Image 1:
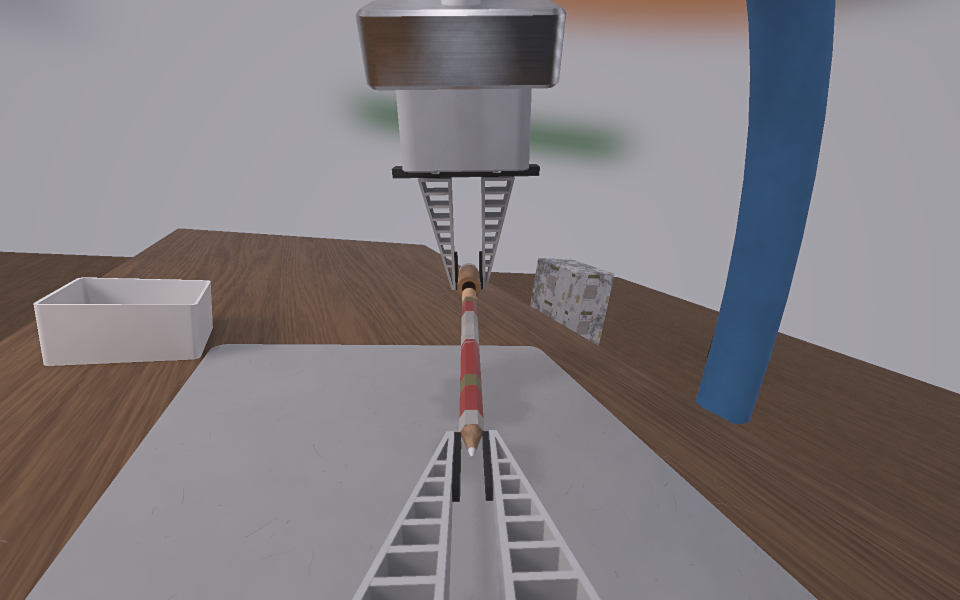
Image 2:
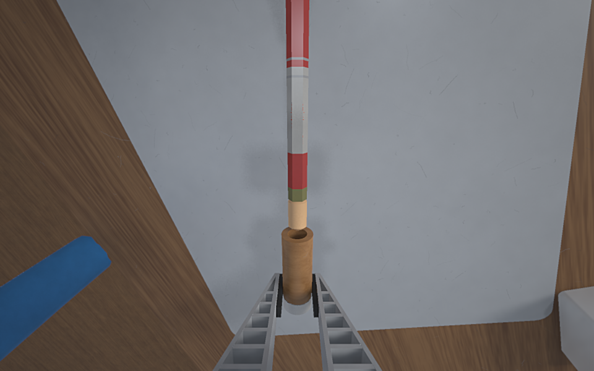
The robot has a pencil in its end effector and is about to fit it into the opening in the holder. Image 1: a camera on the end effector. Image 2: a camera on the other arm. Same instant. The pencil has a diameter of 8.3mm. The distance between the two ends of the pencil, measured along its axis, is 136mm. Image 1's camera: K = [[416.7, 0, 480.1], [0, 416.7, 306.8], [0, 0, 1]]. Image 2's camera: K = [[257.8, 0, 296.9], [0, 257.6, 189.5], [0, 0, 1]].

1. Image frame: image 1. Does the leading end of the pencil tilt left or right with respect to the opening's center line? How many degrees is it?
0°

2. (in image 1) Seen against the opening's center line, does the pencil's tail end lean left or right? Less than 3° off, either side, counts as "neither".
neither

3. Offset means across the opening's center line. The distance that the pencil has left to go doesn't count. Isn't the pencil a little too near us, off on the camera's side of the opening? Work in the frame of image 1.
No

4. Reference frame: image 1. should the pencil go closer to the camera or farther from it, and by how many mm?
closer to the camera, 3.2 mm

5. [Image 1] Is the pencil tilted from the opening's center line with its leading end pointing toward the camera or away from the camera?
toward
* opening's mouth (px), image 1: (469, 288)
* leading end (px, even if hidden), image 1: (469, 293)
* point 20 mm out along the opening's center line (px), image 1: (469, 297)
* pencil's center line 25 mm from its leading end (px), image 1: (469, 310)
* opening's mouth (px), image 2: (297, 233)
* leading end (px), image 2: (297, 227)
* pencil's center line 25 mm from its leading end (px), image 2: (297, 173)
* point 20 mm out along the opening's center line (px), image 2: (297, 192)
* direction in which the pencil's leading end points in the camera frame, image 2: [0.00, 0.95, 0.30]
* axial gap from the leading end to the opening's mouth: 1.5 mm
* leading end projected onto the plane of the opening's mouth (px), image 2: (297, 229)
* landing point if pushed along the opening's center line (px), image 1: (469, 293)

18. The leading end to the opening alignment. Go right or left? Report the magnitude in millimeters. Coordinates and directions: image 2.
left, 0.1 mm
